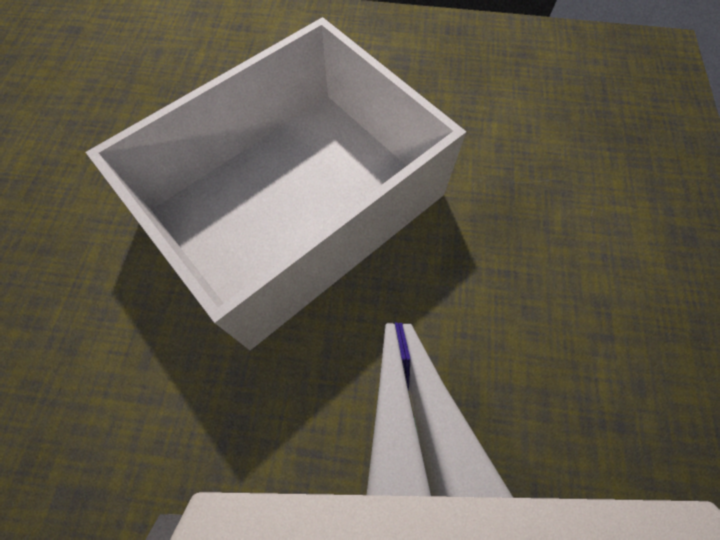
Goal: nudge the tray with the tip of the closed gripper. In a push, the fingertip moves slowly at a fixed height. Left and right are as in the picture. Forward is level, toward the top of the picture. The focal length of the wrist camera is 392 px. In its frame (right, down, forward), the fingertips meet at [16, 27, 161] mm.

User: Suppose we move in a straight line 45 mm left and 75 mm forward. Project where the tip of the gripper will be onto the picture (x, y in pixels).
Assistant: [300, 184]

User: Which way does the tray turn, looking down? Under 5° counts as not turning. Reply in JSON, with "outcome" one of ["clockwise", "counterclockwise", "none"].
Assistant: {"outcome": "none"}

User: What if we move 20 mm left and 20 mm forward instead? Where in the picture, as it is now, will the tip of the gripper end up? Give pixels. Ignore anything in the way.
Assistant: [349, 290]

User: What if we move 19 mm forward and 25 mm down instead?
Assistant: [391, 310]

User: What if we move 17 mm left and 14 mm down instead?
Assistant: [356, 343]
